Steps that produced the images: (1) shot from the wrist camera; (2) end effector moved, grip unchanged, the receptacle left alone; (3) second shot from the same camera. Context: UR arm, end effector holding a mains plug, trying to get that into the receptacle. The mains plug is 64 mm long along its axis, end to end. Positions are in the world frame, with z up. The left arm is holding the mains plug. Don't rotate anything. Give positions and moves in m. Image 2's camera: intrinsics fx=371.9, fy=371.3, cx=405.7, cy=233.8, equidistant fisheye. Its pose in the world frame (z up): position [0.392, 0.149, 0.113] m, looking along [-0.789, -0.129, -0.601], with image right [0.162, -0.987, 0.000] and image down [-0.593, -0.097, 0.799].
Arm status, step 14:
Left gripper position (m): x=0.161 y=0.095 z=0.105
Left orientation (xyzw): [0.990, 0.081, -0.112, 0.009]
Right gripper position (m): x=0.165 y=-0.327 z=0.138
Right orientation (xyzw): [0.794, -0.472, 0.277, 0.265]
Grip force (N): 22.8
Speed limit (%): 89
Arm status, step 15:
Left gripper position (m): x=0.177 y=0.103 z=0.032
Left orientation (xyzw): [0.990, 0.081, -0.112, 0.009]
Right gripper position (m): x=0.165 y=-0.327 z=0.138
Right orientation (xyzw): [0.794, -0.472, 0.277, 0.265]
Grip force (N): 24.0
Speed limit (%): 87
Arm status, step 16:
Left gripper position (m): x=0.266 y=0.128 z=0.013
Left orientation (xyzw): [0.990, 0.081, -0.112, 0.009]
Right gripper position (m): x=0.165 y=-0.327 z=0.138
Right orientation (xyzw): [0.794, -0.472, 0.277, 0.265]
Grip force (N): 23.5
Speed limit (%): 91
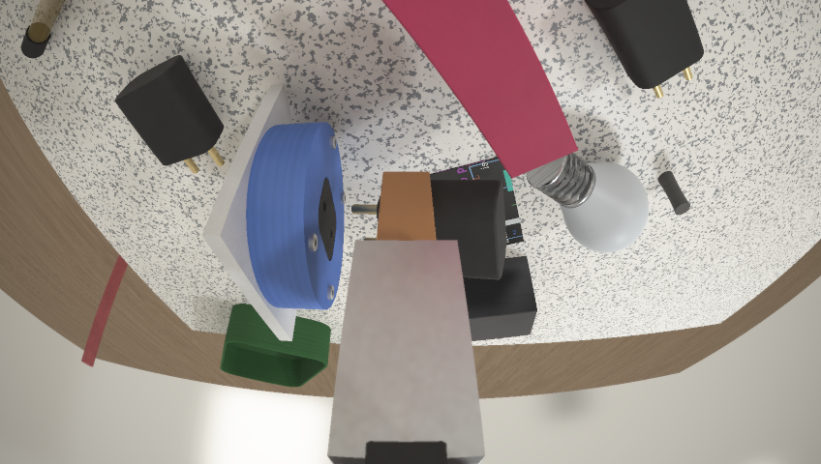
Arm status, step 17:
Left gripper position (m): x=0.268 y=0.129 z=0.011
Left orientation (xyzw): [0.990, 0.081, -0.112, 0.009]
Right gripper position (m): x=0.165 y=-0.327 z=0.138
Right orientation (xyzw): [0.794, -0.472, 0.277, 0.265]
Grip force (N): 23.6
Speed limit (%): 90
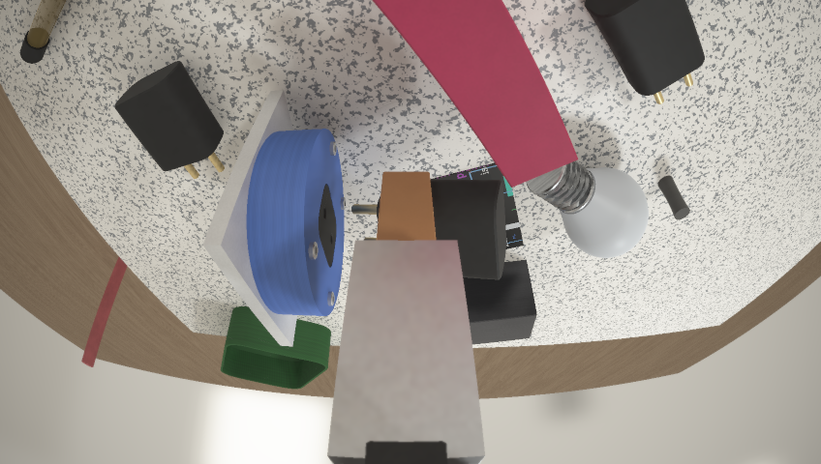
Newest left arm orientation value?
[0.990, 0.081, -0.112, 0.009]
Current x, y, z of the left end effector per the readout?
x=0.268 y=0.129 z=0.011
